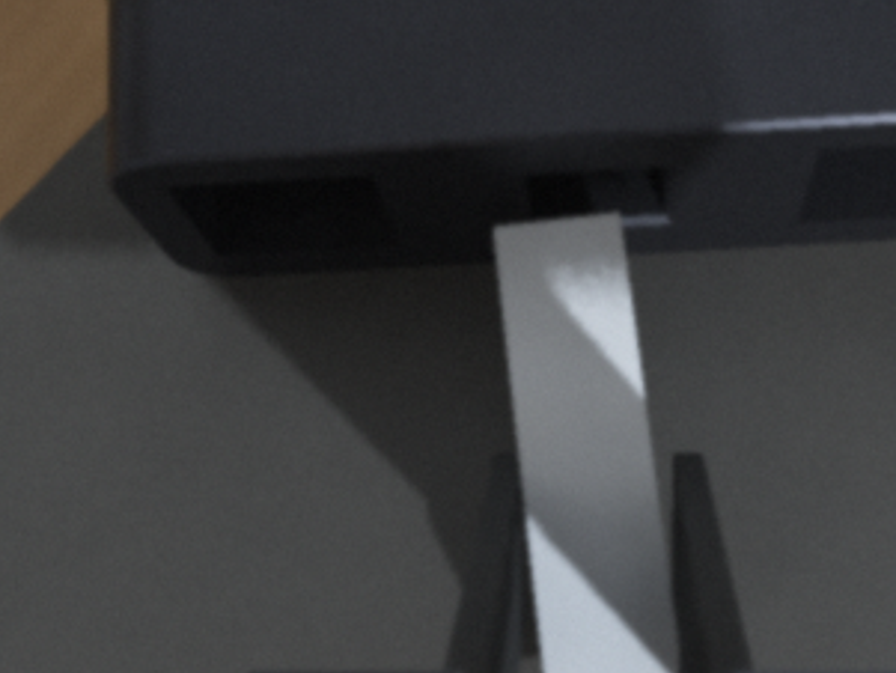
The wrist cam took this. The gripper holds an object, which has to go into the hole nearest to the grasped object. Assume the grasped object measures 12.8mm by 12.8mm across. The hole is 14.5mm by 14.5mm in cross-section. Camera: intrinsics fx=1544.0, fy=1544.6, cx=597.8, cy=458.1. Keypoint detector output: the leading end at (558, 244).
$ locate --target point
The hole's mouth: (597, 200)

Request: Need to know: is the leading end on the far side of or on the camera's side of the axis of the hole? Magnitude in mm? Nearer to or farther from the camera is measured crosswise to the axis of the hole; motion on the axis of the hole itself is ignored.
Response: Far side, 2.2 mm
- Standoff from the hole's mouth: 3.8 mm
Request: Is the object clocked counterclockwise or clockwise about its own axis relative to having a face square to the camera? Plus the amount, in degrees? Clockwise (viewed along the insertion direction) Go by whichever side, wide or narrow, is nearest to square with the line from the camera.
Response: Clockwise, 1°
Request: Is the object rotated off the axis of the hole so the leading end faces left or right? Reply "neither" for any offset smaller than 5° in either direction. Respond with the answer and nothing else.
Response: neither
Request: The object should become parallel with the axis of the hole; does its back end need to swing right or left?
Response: Left
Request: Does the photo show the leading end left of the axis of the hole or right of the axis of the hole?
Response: Left
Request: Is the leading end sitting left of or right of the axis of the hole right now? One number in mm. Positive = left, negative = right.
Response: 4.4
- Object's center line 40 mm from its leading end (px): (605, 621)
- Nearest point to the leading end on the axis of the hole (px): (599, 234)
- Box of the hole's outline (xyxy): [523, 169, 669, 229]
